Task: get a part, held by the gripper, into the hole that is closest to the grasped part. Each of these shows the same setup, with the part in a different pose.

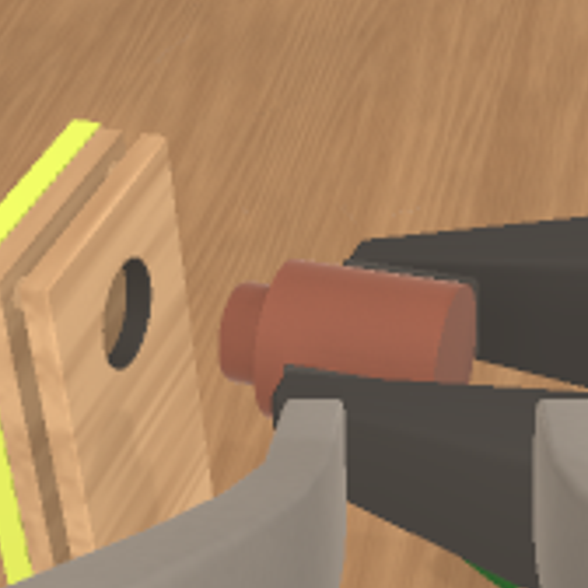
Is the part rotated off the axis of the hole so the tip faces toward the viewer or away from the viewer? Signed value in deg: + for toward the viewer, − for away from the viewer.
0

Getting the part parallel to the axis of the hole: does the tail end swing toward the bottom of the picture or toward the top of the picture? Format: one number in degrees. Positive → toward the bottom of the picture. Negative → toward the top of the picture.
0

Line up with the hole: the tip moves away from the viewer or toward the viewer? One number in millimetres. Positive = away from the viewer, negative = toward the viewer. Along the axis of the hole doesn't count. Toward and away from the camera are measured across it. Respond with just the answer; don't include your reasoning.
0.0

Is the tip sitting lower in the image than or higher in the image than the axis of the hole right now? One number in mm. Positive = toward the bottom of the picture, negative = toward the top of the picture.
0.0

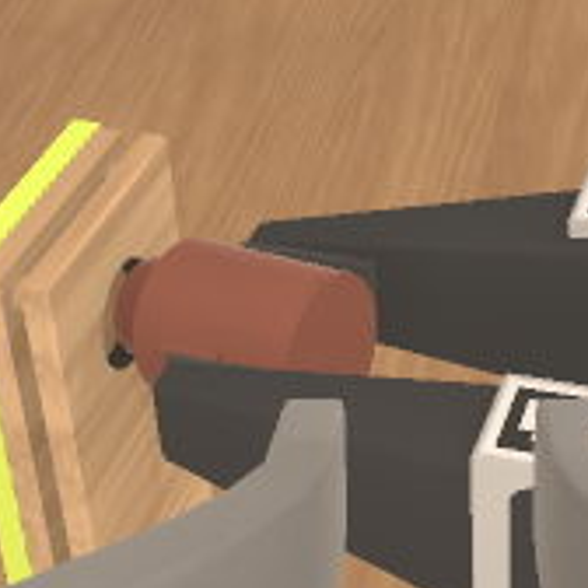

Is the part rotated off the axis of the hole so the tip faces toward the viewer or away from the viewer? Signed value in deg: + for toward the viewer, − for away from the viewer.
-13

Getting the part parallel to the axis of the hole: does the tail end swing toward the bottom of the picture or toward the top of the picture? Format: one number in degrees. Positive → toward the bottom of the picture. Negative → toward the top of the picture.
-5

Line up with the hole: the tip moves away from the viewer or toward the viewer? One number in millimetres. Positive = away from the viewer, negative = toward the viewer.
0.7

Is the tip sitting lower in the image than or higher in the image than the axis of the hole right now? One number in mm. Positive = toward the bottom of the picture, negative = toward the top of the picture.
-1.6

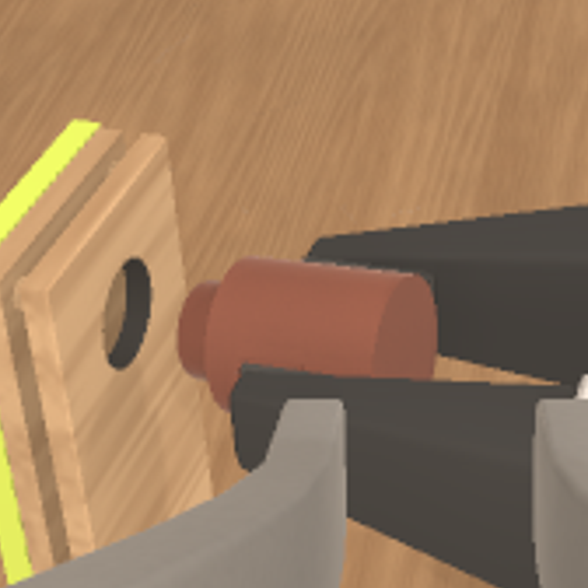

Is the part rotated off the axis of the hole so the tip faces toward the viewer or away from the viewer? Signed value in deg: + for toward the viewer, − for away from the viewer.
-8

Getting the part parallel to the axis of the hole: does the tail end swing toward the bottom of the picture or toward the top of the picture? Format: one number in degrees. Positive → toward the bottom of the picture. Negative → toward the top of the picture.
1

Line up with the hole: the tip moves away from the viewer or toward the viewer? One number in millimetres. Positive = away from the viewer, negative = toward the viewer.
-2.7

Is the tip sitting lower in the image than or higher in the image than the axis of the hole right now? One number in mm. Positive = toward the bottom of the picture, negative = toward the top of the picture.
0.6

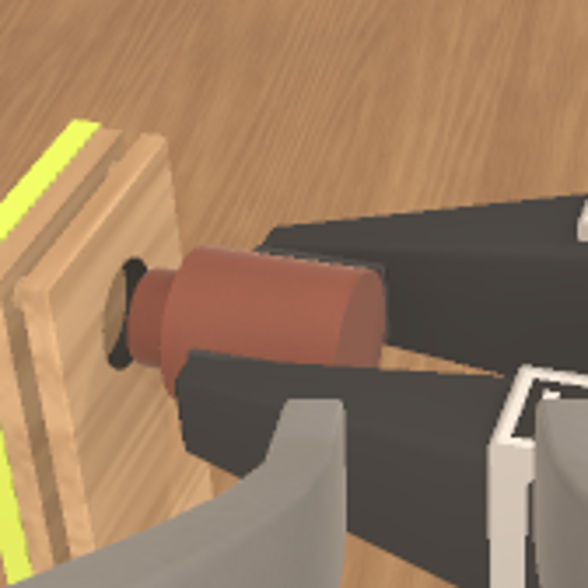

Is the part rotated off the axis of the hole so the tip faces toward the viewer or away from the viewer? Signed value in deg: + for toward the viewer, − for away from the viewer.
0

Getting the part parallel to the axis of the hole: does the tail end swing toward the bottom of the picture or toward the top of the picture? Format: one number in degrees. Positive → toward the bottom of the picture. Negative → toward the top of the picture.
0

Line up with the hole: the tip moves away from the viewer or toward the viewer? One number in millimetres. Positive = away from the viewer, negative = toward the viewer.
0.0

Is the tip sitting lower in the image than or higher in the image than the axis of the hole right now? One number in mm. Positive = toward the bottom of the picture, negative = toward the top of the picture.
0.0

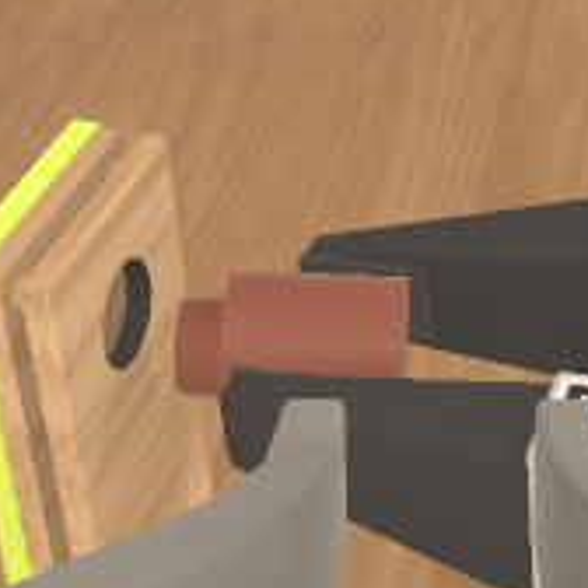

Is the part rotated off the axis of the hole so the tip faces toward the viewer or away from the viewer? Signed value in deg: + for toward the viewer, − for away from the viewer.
12

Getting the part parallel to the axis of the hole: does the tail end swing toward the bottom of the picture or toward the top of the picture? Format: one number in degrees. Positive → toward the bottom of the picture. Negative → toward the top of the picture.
7

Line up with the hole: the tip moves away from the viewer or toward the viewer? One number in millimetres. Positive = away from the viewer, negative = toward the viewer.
-3.7

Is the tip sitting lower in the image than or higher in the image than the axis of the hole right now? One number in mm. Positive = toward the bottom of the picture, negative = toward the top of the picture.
3.6

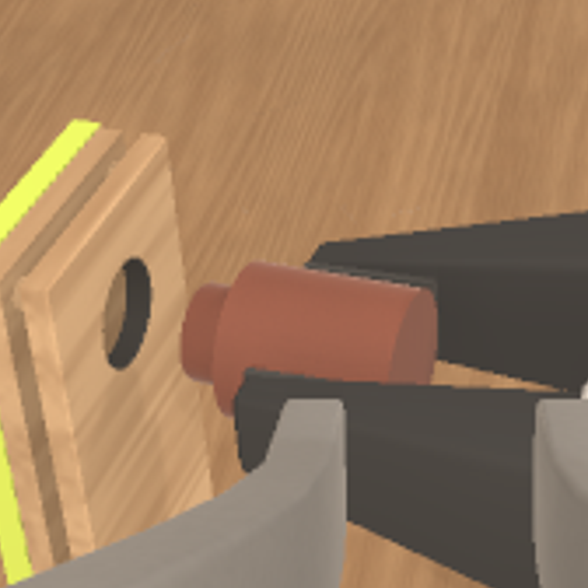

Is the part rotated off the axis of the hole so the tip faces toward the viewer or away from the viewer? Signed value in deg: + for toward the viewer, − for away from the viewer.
-1

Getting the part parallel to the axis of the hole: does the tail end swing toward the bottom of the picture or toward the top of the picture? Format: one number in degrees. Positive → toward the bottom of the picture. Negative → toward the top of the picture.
-1

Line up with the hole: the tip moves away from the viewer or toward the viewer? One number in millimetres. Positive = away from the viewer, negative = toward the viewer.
-1.7

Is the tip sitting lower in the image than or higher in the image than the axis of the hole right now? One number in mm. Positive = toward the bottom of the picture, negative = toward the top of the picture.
0.9

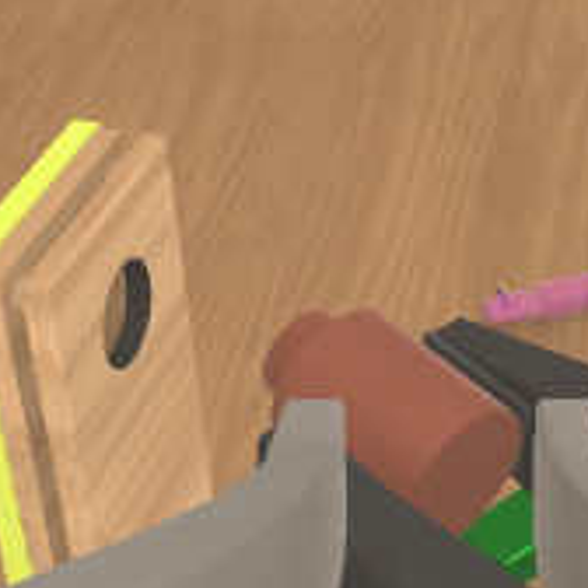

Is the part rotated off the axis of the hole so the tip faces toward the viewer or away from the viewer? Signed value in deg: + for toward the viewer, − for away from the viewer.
-17

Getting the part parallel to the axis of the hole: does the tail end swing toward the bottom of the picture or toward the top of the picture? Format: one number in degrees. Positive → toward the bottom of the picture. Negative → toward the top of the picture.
-25

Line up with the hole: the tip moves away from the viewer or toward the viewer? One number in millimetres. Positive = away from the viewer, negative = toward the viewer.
1.2

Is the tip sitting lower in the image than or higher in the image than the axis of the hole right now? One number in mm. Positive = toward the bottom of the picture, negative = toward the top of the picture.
1.6
